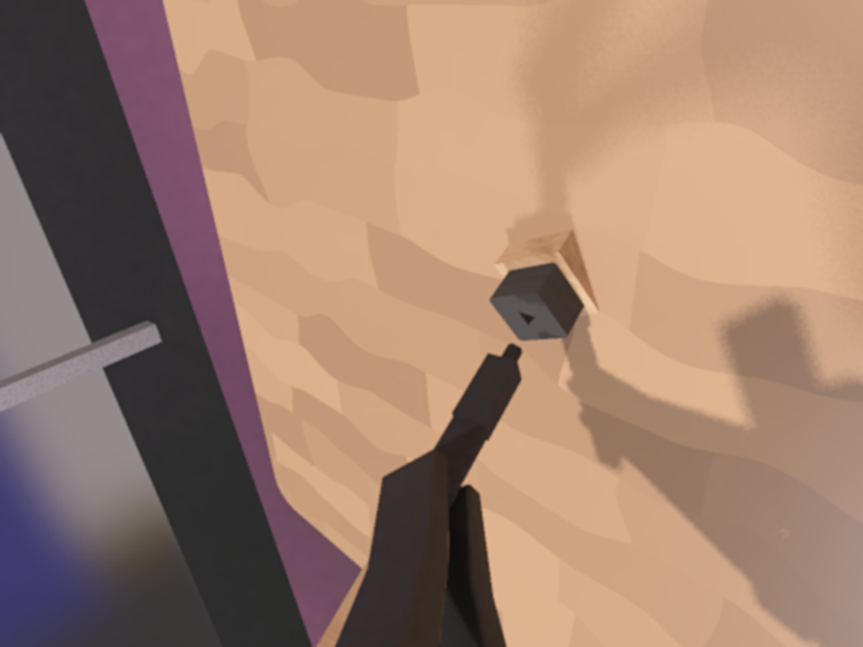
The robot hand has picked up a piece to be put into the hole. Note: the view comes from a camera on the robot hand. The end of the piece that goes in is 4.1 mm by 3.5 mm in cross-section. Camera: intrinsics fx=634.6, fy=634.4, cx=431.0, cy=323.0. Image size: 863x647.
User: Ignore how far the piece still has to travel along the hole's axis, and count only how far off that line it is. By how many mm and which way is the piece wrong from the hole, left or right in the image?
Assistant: 1.4 mm right
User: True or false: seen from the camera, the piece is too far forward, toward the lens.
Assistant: True
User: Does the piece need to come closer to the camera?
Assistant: No.
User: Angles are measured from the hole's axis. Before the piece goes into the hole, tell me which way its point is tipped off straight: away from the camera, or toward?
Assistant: Away
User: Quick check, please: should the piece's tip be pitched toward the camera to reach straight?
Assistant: Yes
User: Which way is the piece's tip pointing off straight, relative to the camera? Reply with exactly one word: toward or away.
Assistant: away
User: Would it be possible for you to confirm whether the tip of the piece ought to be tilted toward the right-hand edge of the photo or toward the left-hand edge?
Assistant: It ought to be tilted toward the right-hand edge.
